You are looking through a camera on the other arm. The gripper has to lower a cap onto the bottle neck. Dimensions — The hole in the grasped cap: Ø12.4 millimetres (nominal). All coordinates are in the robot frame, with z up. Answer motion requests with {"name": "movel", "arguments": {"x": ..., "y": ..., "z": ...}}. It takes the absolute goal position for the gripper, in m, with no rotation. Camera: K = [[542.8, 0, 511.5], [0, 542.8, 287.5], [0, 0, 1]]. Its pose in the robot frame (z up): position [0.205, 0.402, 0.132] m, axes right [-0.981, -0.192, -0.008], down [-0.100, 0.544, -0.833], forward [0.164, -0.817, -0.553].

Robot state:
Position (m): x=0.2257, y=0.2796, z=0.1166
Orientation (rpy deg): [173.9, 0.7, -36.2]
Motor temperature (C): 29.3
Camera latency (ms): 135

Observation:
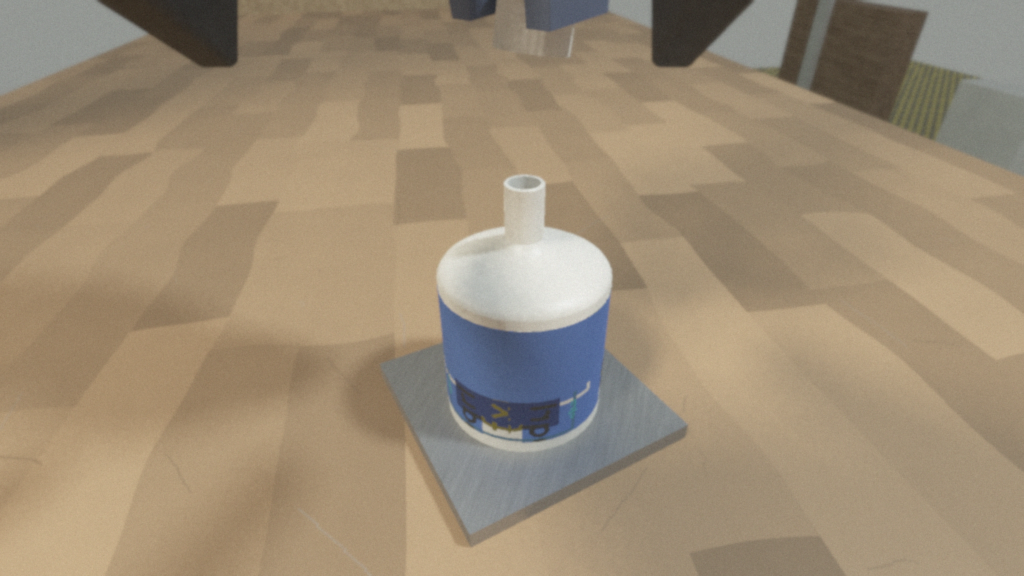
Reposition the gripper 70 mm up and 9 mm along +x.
{"name": "movel", "arguments": {"x": 0.2347, "y": 0.2796, "z": 0.1866}}
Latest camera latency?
135 ms
